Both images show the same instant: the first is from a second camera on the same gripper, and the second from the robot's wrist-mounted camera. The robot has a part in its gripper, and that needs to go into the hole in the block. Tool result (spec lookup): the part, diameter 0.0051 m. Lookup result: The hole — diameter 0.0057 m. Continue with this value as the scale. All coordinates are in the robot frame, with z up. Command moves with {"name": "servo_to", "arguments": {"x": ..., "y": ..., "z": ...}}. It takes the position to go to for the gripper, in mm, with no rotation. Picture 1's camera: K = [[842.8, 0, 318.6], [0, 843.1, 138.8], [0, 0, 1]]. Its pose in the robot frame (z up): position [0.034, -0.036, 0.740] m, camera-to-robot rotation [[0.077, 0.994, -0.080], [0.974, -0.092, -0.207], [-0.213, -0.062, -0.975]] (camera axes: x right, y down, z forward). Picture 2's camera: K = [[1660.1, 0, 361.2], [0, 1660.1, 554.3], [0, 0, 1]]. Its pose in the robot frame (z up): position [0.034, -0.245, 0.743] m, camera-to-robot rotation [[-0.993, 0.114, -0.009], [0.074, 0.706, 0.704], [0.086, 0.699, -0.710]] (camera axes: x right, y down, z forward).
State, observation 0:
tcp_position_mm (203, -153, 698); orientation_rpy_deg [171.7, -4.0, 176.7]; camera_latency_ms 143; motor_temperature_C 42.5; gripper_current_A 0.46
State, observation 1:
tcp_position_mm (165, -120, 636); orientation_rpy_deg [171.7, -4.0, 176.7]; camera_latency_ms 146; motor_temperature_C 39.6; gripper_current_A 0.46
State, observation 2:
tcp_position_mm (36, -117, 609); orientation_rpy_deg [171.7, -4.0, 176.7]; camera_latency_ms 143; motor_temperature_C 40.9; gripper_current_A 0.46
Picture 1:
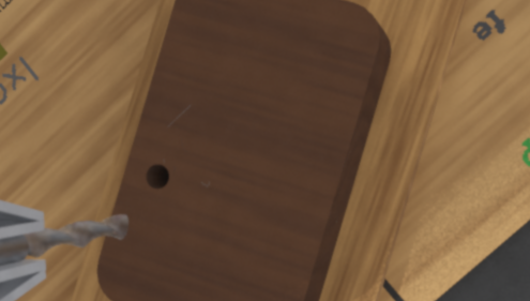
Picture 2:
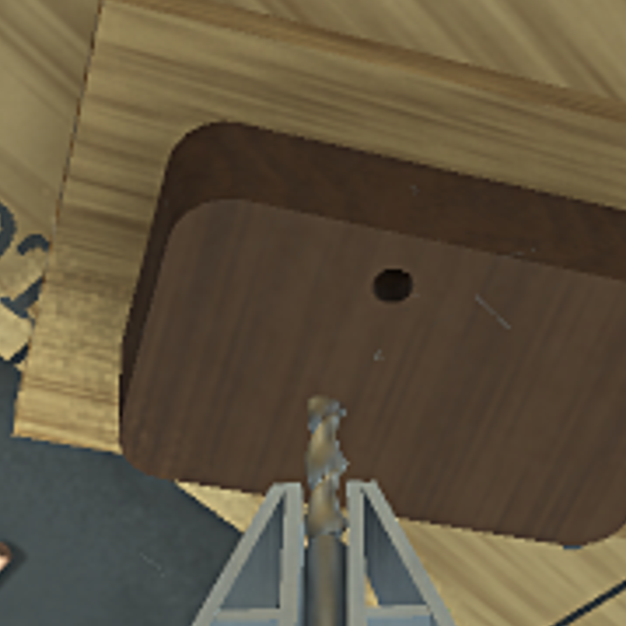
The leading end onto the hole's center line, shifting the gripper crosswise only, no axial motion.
{"name": "servo_to", "arguments": {"x": 25, "y": -118, "z": 609}}
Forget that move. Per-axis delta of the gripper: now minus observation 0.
(-167, 36, -89)
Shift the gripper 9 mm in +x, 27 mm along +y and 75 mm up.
{"name": "servo_to", "arguments": {"x": 45, "y": -90, "z": 684}}
